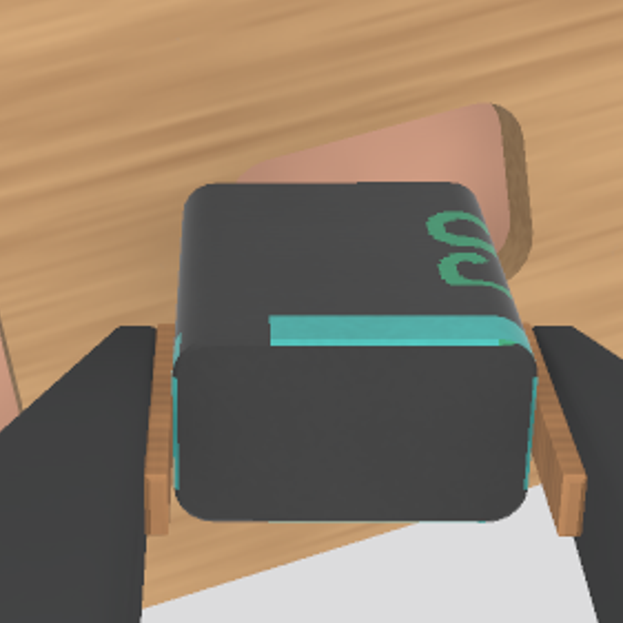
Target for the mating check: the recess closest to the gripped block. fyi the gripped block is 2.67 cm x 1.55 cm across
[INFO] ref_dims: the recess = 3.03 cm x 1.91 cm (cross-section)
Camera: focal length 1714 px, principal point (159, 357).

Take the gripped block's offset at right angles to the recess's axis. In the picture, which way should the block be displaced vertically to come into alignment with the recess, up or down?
Up

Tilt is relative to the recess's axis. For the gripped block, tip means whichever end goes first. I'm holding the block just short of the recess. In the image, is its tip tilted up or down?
Up

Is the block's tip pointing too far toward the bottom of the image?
No

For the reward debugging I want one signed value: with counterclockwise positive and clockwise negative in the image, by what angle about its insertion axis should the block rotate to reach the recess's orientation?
9.4°

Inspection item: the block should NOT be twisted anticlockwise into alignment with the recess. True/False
False

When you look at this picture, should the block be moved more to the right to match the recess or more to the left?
right

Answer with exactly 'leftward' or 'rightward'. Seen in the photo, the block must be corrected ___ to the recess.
rightward

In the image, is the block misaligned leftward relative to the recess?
Yes

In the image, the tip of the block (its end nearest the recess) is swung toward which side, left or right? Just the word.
right

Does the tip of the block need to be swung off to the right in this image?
No.

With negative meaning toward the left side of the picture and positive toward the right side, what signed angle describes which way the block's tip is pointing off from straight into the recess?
+17.2°
